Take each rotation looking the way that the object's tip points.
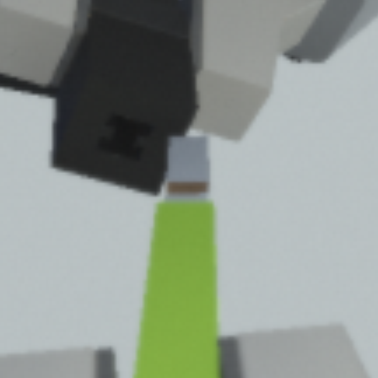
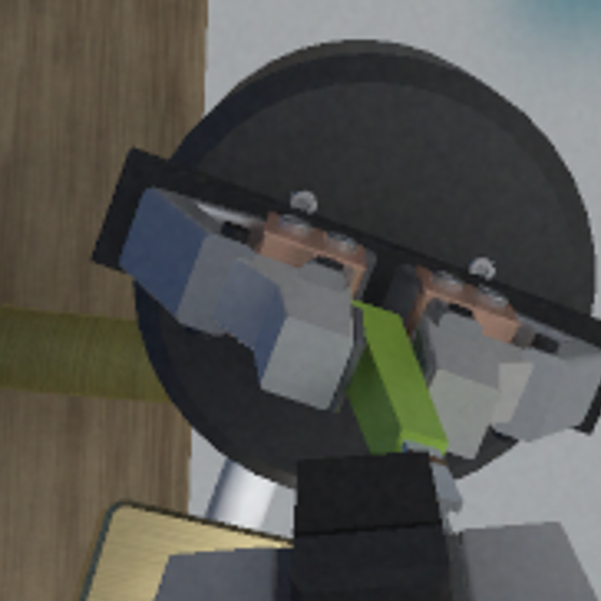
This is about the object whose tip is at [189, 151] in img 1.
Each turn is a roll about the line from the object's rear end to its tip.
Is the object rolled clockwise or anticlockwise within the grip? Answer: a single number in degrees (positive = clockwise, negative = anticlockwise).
0
